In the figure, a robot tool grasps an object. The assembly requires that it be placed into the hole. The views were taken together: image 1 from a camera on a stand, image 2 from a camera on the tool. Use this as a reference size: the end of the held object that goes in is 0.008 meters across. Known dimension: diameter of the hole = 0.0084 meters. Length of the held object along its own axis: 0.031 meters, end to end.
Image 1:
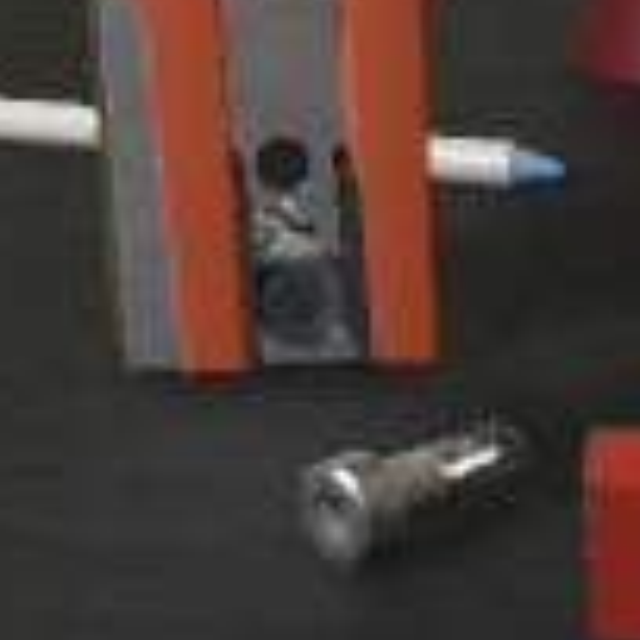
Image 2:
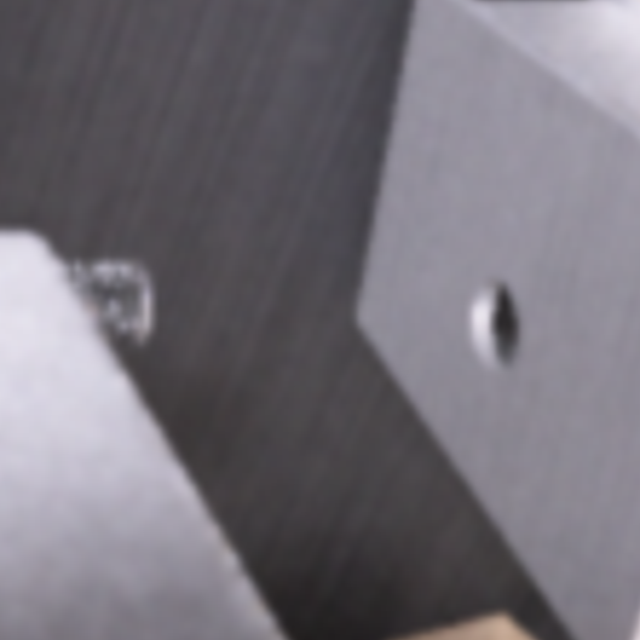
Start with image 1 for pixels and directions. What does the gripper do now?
Shift the object 1.7 mm right. Then slide it straight in.
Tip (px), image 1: [284, 230]
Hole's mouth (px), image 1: [283, 166]
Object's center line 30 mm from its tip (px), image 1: [302, 297]
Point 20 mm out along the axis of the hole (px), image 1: [291, 205]
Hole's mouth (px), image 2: [494, 327]
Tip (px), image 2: [139, 304]
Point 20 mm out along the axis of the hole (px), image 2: [266, 323]
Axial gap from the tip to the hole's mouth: 31.3 mm
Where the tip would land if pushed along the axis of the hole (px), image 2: [498, 310]
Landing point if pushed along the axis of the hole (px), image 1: [271, 166]
